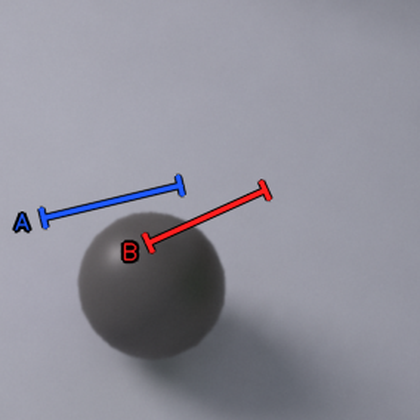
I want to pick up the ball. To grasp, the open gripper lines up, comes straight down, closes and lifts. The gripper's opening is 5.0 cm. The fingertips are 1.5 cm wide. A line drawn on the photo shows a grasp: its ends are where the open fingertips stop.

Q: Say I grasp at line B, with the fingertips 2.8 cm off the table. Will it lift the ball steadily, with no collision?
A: No
